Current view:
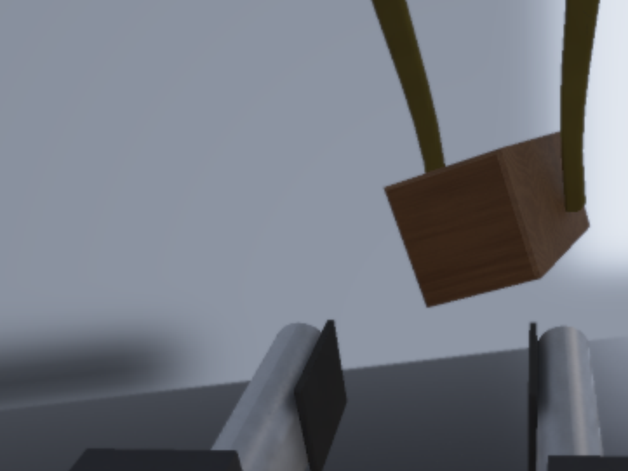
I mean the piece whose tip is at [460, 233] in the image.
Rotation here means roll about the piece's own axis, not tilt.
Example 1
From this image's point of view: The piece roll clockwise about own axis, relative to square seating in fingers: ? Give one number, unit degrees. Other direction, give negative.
-13

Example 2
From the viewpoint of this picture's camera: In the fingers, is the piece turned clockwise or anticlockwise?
Anticlockwise

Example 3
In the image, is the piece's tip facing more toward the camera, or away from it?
Toward
